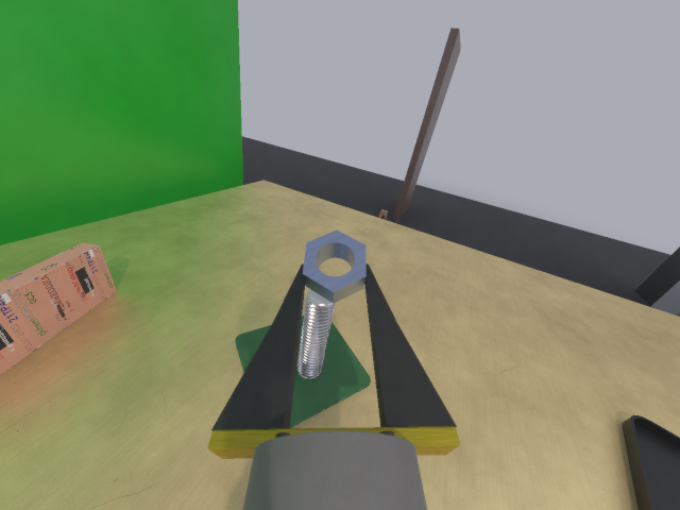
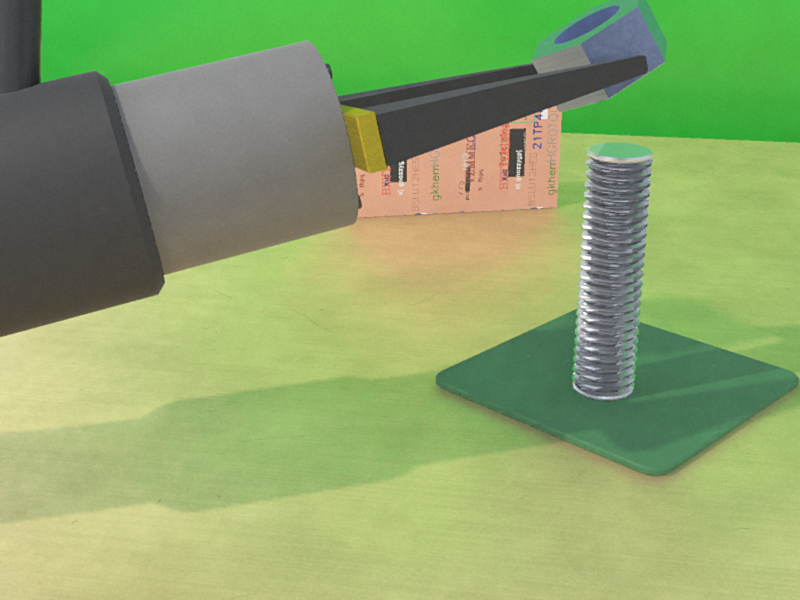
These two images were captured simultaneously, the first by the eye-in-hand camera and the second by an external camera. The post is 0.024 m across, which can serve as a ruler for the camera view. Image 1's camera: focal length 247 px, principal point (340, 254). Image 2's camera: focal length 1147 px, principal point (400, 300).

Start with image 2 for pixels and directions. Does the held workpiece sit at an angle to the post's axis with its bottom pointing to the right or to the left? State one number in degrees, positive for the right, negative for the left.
+30
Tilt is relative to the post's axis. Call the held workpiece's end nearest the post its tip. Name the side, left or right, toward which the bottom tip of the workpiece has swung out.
right
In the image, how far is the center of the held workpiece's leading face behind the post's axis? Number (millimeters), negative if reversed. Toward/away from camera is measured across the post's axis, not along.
-8.5
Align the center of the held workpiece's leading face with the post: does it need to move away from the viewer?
Yes
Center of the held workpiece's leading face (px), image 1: (335, 273)
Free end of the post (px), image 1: (322, 294)
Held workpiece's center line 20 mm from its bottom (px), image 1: (335, 259)
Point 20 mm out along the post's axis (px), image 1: (325, 273)
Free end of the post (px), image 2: (620, 150)
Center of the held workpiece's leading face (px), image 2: (613, 77)
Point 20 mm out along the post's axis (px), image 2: (624, 93)
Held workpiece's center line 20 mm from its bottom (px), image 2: (587, 25)
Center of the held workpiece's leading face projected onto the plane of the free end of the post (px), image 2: (608, 155)
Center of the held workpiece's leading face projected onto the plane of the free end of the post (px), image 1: (329, 302)
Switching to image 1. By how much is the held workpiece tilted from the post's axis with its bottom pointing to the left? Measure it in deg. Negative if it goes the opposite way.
-6
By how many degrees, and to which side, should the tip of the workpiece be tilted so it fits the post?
6° to the left
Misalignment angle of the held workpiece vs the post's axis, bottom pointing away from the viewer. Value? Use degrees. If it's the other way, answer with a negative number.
+30
